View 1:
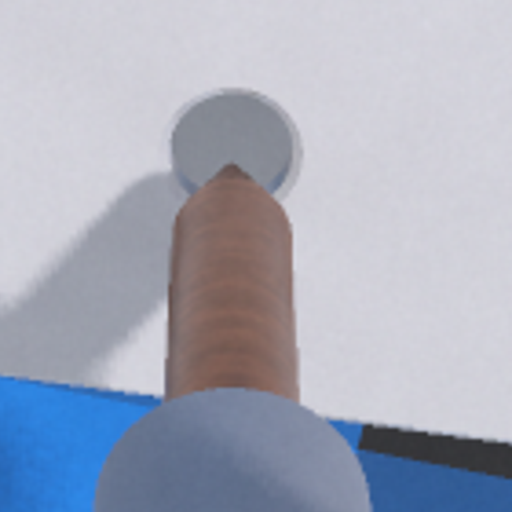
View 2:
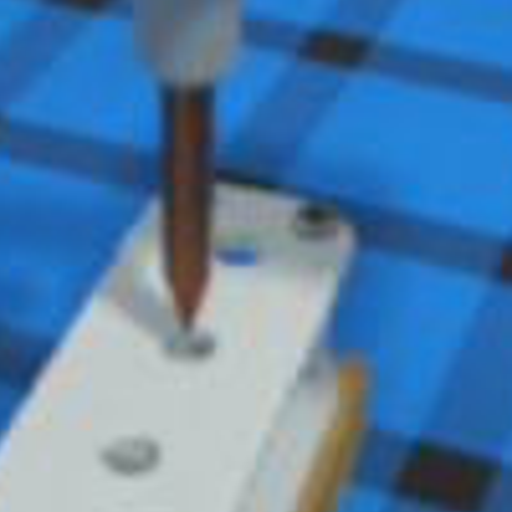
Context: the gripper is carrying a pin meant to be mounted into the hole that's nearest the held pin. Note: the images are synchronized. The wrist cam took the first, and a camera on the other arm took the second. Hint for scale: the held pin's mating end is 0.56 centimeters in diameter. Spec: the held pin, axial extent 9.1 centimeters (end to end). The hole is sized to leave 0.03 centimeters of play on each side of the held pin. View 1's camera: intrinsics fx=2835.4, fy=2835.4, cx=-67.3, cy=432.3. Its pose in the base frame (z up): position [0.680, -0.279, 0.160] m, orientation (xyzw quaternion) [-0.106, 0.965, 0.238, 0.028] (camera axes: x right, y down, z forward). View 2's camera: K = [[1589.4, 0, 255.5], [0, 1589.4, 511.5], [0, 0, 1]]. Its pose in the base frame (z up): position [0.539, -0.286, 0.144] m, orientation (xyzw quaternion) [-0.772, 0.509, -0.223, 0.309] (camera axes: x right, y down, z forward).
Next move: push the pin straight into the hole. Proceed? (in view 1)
Yes. It's lined up and straight, so push it straight in.
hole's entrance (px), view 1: (230, 155)
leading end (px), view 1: (231, 171)
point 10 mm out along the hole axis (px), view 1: (228, 233)
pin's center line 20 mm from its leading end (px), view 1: (231, 342)
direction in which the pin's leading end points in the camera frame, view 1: [0.09, -0.45, 0.89]
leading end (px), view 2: (187, 331)
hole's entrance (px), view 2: (189, 343)
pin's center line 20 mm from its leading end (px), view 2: (187, 184)
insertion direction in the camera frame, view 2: [-0.03, 0.70, 0.71]
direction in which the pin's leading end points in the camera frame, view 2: [-0.03, 0.70, 0.72]
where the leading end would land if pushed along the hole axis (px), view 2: (187, 344)
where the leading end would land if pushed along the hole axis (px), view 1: (231, 157)
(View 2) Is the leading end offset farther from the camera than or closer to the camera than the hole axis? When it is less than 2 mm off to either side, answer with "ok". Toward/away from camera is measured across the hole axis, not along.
ok
